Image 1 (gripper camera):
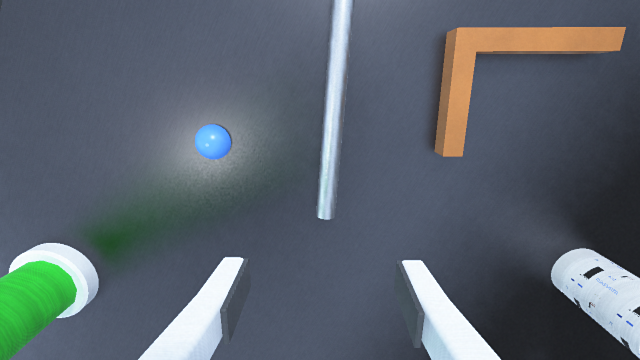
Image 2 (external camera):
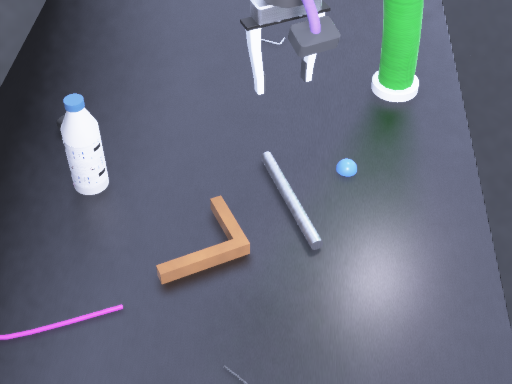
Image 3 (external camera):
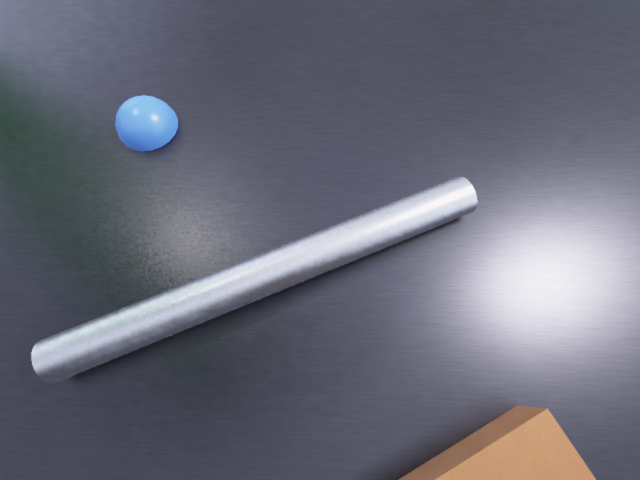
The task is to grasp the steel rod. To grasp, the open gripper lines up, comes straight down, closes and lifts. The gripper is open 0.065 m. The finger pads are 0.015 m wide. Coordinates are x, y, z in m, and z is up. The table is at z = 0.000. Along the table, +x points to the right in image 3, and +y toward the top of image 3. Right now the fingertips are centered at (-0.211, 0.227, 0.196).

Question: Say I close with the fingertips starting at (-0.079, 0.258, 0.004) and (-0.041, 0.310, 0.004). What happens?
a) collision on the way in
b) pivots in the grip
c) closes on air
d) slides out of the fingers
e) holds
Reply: d
